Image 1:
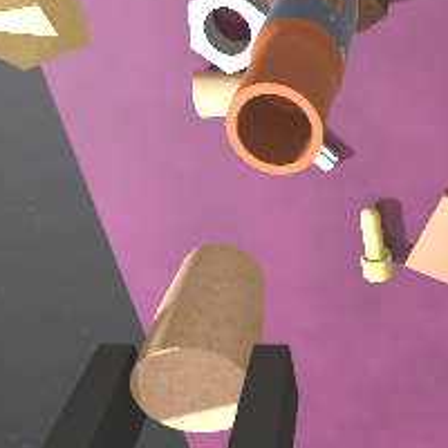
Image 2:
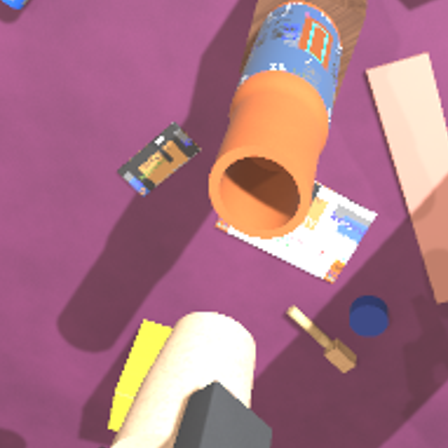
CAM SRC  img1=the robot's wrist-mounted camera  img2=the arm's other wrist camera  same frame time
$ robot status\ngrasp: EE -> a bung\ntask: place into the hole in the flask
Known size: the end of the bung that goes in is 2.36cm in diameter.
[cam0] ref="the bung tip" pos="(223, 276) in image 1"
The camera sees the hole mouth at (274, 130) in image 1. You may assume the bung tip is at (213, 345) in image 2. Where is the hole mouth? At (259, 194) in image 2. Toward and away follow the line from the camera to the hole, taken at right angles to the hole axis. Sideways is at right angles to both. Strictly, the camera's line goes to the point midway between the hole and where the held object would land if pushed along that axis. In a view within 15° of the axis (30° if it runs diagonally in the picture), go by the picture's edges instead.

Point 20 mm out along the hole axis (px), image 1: (263, 161)
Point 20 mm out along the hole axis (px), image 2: (250, 228)
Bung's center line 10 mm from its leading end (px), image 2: (204, 374)
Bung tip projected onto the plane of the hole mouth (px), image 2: (257, 189)
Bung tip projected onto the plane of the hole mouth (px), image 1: (273, 136)

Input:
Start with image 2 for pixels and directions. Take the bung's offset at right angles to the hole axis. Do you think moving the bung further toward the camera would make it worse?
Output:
Yes

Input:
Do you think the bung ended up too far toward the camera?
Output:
Yes

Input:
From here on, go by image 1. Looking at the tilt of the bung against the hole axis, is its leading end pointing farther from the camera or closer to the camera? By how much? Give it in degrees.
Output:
Farther, 1.6 deg

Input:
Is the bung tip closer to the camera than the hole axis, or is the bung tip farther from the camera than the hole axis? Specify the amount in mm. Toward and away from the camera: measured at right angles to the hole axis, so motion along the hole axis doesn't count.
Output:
Farther, 1.9 mm
